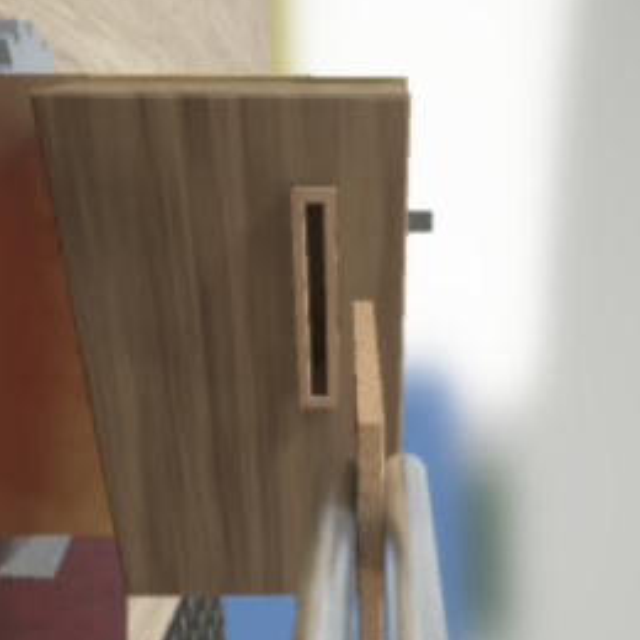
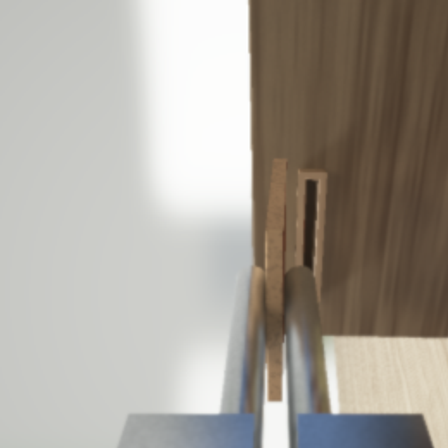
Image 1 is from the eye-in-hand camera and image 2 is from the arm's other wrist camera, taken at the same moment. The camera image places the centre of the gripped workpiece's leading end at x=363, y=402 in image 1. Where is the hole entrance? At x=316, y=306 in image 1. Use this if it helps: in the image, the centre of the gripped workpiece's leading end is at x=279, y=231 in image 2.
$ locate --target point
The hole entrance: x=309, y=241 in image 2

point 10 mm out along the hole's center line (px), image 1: x=314, y=323
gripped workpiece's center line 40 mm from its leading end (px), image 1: x=369, y=529
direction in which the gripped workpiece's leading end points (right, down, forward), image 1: [-0.03, -0.53, 0.85]
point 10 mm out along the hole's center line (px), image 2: x=310, y=256
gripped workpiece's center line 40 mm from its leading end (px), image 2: x=275, y=310
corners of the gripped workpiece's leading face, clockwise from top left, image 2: x=273, y=158, x=286, y=158, x=285, y=294, x=273, y=294
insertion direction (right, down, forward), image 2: [0.03, -0.51, 0.86]
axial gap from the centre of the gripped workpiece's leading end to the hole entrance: 19.1 mm
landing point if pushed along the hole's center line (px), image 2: x=281, y=203
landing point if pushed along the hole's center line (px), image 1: x=361, y=363

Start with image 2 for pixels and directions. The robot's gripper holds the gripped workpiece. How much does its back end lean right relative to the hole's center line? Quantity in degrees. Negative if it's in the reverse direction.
0

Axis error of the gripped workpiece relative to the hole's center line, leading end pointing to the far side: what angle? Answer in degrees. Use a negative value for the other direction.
+1

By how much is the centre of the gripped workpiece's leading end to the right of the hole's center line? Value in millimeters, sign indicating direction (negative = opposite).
-8.3

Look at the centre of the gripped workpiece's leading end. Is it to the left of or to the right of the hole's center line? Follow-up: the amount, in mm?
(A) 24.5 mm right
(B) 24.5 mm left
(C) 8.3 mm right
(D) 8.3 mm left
D

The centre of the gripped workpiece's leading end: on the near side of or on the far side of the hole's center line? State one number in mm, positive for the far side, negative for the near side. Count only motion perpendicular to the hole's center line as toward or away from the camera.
-12.1
